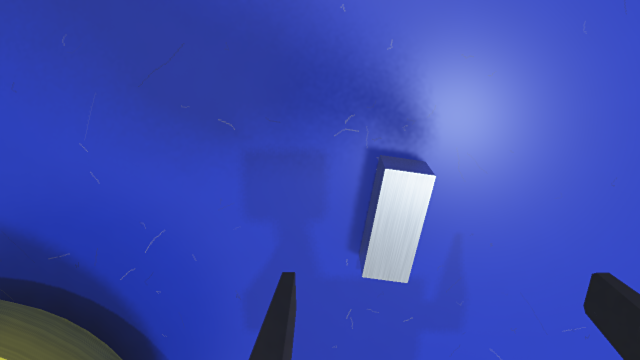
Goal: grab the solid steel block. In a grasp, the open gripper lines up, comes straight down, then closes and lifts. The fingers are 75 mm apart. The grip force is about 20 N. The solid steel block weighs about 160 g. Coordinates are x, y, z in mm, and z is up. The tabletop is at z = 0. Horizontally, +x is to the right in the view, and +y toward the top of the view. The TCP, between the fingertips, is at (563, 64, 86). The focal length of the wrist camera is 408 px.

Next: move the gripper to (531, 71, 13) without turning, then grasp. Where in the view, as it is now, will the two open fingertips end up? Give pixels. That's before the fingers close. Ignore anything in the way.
(233, 169) and (411, 168)

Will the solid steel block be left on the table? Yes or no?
Yes
